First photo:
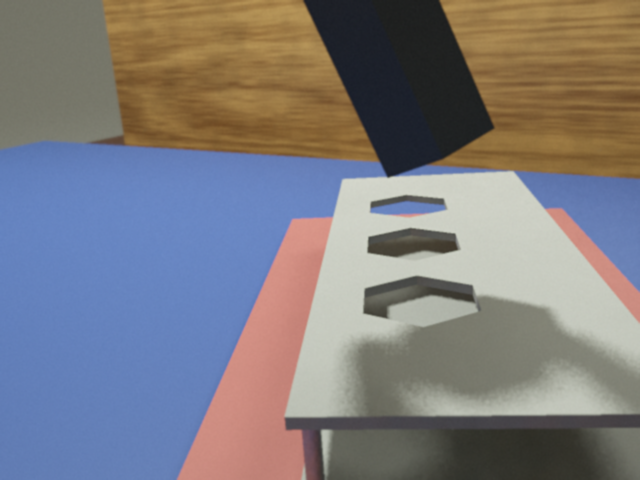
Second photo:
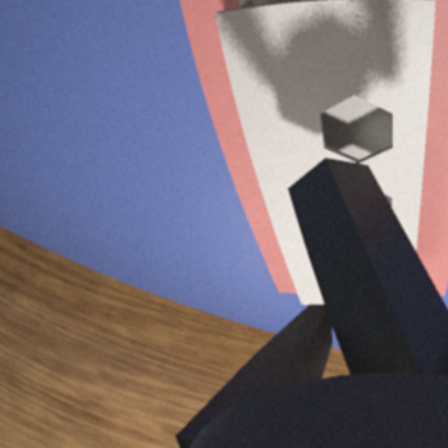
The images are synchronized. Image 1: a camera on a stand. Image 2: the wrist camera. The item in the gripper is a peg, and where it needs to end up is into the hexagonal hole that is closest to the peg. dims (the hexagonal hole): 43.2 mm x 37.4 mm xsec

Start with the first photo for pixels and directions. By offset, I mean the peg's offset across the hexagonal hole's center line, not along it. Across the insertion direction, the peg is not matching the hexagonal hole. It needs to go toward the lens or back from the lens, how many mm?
Back from the lens, 3 mm.
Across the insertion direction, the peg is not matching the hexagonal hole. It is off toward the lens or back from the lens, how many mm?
Toward the lens, 3 mm.
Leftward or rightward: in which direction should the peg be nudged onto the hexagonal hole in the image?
Leftward
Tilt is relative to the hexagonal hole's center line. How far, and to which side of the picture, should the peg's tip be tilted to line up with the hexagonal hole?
23° to the left
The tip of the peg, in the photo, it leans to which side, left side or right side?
right
